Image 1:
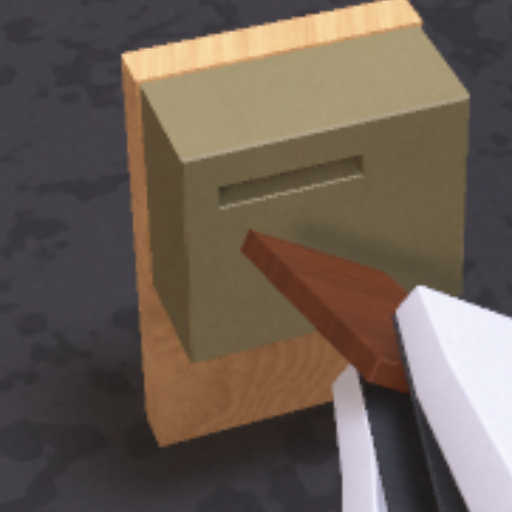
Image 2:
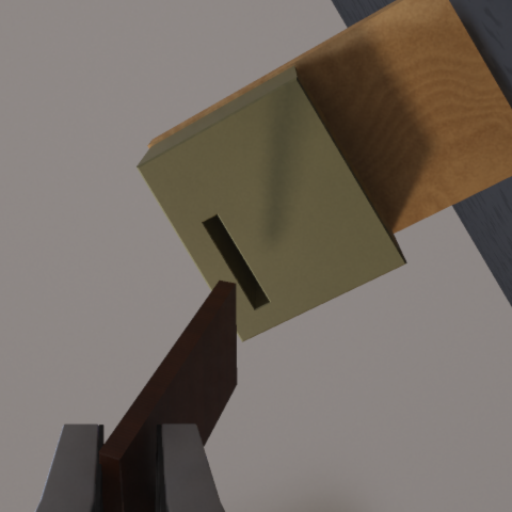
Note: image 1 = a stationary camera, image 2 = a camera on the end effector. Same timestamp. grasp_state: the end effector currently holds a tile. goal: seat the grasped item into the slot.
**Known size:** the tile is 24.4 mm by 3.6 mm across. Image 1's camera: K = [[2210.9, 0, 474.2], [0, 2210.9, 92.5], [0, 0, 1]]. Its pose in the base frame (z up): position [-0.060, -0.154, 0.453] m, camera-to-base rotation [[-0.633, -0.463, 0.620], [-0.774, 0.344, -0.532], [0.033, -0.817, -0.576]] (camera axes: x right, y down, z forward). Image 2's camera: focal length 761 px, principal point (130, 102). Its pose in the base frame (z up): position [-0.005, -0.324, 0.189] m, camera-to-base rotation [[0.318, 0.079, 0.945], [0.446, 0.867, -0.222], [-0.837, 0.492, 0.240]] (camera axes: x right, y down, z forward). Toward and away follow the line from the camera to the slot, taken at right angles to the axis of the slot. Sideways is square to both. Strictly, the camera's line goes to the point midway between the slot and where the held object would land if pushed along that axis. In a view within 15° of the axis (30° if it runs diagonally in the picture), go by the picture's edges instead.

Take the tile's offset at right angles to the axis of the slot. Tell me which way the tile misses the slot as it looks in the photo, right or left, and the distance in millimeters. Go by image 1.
Left, 3 millimeters
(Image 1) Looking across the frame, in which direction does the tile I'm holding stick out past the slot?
To the left.
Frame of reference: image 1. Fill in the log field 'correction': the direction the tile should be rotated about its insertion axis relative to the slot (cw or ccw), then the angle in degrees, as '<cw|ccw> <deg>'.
ccw 31
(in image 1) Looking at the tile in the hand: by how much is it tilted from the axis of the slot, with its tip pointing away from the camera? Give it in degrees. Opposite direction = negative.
16
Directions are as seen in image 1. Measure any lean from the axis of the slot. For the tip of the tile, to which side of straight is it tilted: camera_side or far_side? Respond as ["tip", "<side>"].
["tip", "far_side"]
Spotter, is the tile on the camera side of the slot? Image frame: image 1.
Yes
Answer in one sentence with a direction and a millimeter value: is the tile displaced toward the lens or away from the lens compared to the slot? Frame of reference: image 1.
It is displaced 5 mm toward the lens.
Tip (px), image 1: (312, 260)
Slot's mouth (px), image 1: (291, 181)
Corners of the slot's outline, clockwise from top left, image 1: (218, 188), (361, 155), (361, 175), (219, 208)
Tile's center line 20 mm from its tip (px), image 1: (360, 306)
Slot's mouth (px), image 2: (236, 262)
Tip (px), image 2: (228, 332)
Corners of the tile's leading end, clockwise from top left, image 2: (219, 279), (236, 282), (237, 383), (221, 379)
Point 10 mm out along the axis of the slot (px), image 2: (234, 278)
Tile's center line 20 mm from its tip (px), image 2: (194, 389)
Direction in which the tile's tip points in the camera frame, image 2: [0.44, -0.28, 0.85]
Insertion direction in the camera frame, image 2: [0.18, -0.16, 0.97]
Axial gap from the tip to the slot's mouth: 24 mm
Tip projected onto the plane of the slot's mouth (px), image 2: (234, 286)
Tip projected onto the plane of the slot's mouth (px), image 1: (261, 171)
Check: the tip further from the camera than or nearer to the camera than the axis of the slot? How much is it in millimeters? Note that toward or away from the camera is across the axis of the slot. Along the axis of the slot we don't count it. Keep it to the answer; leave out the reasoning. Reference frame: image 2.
6 mm further
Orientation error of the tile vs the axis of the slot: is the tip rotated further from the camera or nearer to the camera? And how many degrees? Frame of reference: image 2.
10° nearer
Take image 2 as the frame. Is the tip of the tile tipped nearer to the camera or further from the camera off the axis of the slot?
Nearer
